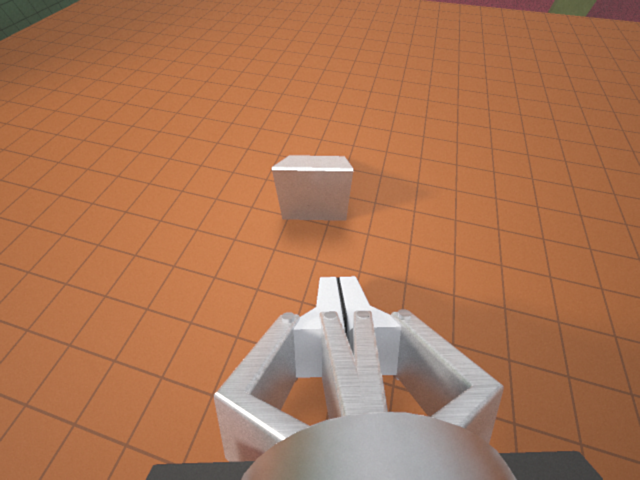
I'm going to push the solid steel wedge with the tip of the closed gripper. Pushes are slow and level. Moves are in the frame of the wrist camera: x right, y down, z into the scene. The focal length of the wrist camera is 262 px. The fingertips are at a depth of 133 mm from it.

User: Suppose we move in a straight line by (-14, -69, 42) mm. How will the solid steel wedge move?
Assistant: It slides along with almost no turn.
